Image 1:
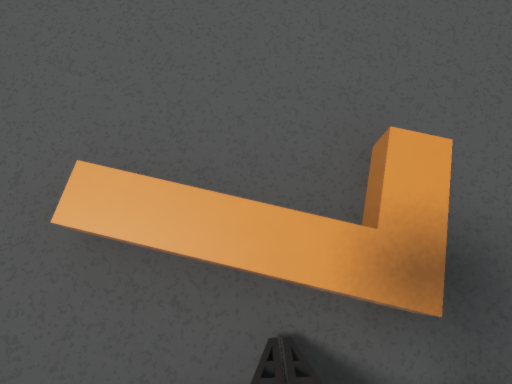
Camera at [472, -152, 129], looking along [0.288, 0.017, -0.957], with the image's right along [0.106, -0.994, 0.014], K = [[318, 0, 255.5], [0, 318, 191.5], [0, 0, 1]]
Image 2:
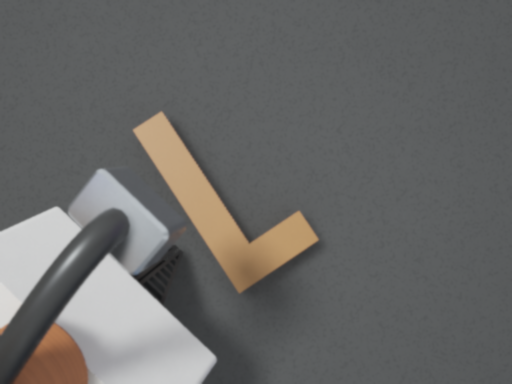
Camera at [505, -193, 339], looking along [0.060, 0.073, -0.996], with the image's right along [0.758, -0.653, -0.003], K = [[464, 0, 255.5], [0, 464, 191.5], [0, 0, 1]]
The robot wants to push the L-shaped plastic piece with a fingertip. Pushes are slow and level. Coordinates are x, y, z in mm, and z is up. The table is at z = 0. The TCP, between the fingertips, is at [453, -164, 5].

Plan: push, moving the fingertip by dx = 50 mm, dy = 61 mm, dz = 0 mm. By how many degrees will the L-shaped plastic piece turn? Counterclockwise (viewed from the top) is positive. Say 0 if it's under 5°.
-14
